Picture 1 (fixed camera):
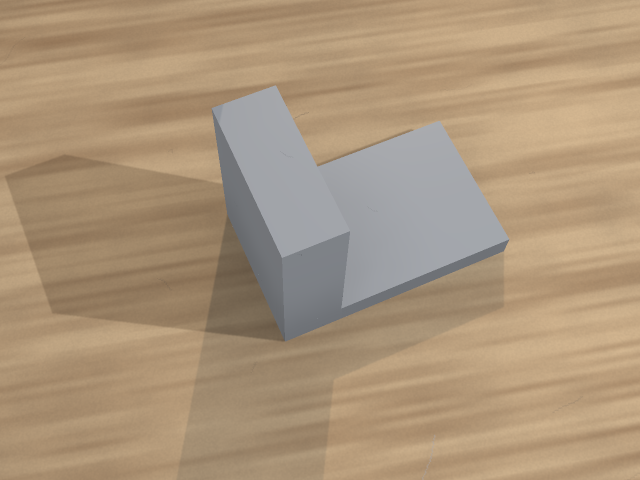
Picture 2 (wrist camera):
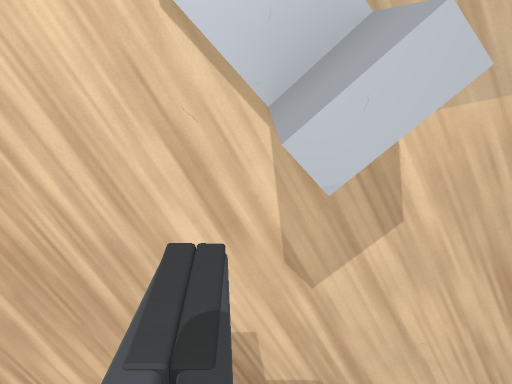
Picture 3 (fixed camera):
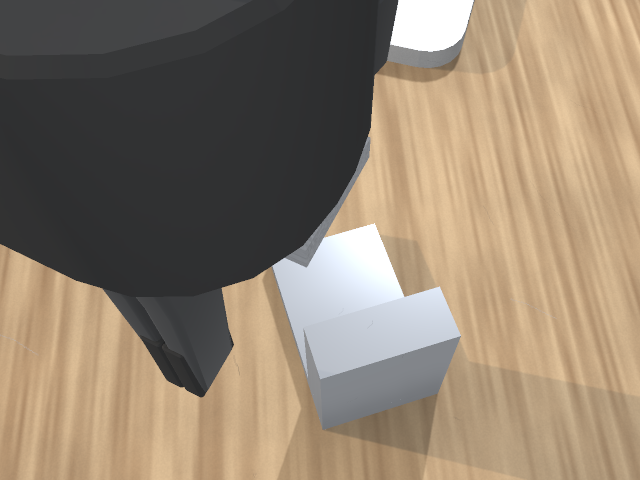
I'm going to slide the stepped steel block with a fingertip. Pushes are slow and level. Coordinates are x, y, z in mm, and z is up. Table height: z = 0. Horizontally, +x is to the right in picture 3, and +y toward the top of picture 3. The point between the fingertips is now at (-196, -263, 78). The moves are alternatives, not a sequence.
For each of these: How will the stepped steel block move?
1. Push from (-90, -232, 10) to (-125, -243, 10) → It slides, and turns clockwise by about 20° (seen from above).
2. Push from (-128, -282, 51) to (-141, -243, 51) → It slides along with almost no turn.
